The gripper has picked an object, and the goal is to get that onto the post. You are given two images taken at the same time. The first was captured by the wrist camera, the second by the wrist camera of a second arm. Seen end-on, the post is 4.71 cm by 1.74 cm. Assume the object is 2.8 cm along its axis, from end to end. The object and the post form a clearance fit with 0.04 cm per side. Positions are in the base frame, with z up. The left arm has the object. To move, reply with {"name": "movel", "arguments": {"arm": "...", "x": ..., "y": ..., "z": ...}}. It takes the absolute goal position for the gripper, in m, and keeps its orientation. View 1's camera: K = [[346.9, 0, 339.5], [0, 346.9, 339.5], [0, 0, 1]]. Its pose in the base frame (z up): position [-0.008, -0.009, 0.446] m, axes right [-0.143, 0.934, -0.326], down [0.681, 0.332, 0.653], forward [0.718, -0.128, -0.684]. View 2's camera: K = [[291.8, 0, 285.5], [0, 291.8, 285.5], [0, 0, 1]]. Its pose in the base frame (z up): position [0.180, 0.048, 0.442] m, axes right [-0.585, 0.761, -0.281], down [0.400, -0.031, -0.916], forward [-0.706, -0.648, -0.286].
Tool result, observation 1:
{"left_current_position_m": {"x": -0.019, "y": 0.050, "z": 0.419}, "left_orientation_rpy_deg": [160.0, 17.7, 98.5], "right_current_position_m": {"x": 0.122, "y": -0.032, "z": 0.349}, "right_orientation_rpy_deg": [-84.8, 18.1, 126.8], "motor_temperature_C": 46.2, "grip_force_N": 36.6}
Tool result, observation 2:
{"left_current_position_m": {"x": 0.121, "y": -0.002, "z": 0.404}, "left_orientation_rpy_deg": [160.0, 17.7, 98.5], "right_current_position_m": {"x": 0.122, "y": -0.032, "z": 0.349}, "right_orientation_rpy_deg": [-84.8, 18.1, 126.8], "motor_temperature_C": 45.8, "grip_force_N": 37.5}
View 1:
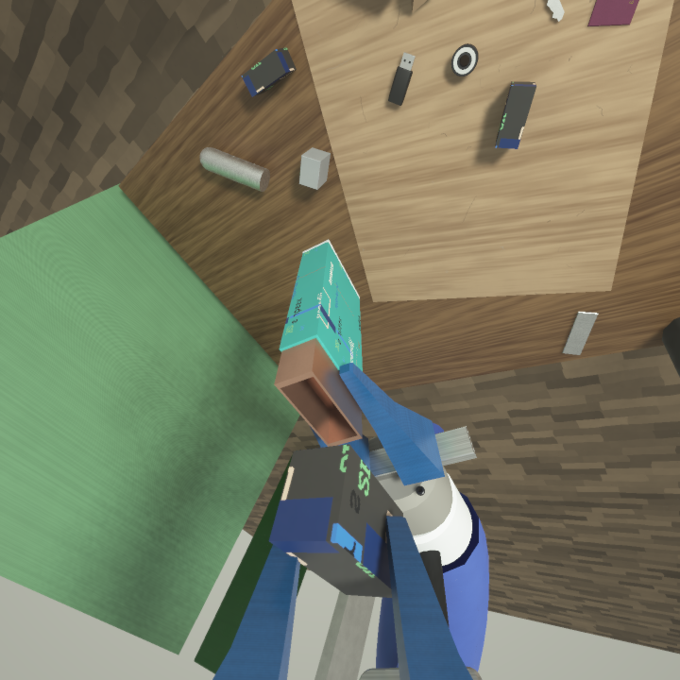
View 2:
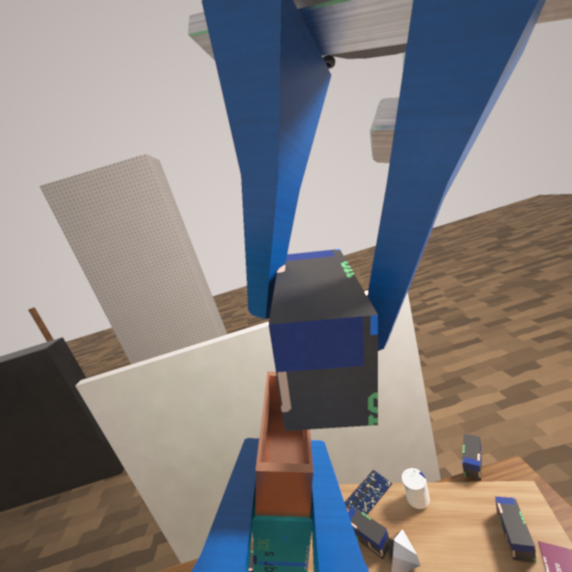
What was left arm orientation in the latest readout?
[160.0, 17.7, 98.5]
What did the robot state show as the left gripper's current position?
{"x": 0.121, "y": -0.002, "z": 0.404}
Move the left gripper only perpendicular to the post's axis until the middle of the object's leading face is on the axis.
{"name": "movel", "arguments": {"arm": "left", "x": 0.119, "y": -0.015, "z": 0.408}}
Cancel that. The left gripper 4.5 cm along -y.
{"name": "movel", "arguments": {"arm": "left", "x": 0.121, "y": -0.047, "z": 0.404}}
